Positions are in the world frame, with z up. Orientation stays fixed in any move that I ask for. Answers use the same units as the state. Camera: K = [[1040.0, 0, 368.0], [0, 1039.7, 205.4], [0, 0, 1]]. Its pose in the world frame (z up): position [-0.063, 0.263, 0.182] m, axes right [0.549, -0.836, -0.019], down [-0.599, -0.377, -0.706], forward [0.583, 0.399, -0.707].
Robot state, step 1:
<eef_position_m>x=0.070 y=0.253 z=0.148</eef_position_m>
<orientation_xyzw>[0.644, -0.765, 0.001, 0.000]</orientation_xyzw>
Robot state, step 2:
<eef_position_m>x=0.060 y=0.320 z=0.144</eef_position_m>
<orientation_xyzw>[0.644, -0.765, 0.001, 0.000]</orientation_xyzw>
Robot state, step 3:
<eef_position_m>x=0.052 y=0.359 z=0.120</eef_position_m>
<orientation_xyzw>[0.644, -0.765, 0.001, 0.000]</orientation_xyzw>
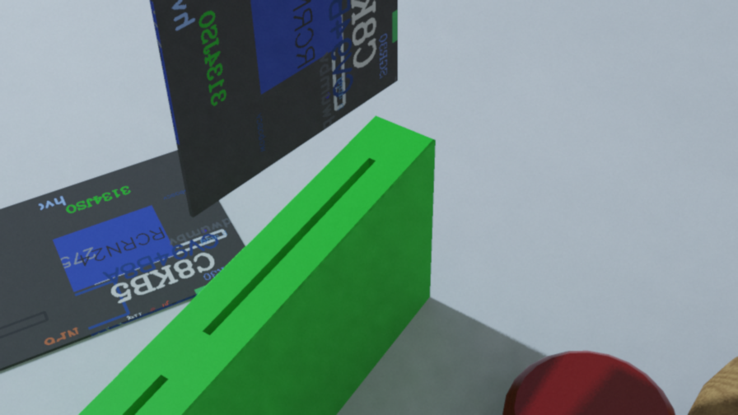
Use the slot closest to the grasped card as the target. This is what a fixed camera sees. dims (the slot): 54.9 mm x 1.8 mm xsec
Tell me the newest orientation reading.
[0.644, -0.765, 0.001, 0.000]
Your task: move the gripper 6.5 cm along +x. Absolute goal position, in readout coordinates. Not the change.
x=0.117 y=0.359 z=0.120
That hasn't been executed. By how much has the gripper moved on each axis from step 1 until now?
x=-0.018 y=0.106 z=-0.028
